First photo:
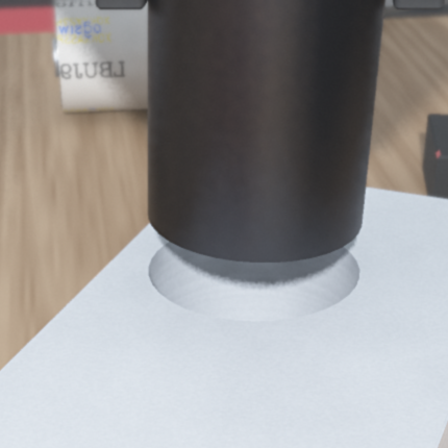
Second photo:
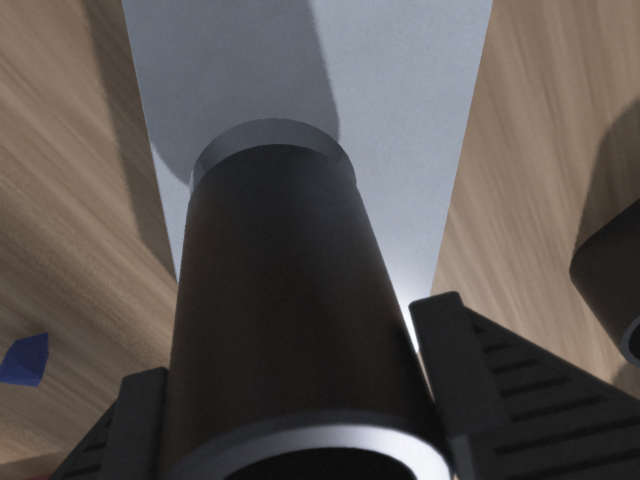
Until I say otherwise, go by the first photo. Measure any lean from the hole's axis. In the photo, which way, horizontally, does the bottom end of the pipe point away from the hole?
Left

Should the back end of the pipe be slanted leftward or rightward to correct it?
It should be slanted leftward.
